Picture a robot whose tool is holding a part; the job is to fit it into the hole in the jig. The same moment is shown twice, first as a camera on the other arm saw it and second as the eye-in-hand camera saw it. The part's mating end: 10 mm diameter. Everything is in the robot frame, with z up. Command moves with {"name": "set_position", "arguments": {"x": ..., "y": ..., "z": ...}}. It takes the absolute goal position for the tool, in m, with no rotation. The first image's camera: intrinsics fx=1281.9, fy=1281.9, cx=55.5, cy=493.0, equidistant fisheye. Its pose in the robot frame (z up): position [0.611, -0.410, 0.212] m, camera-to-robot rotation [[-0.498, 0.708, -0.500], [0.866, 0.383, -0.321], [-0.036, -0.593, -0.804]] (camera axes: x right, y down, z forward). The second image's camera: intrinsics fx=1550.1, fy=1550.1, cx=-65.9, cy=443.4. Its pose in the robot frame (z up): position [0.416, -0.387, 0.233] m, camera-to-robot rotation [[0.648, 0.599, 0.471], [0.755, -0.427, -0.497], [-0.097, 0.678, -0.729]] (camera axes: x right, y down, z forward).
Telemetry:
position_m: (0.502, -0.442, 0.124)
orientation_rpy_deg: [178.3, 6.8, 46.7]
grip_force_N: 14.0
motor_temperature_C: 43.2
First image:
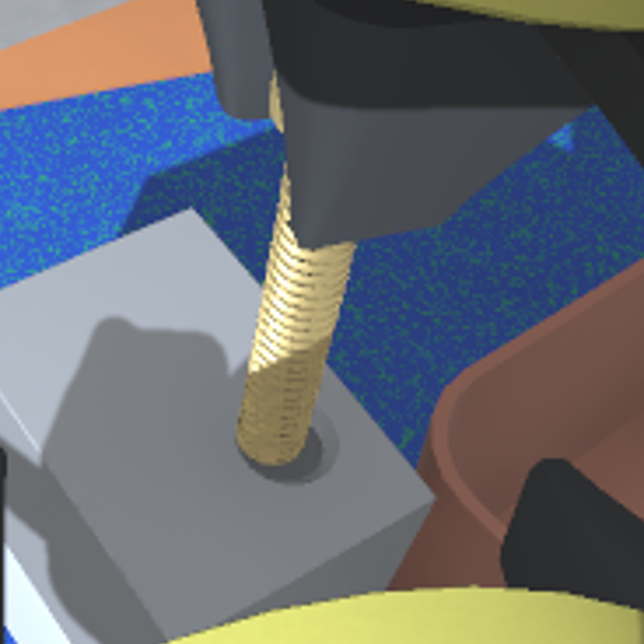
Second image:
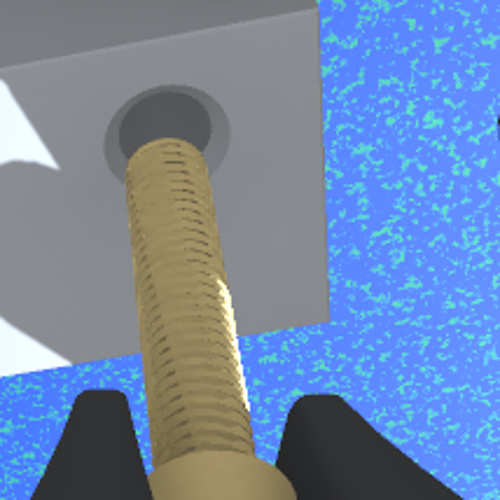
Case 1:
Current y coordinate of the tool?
-0.442
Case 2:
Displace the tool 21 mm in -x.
{"name": "set_position", "arguments": {"x": 0.481, "y": -0.442, "z": 0.124}}
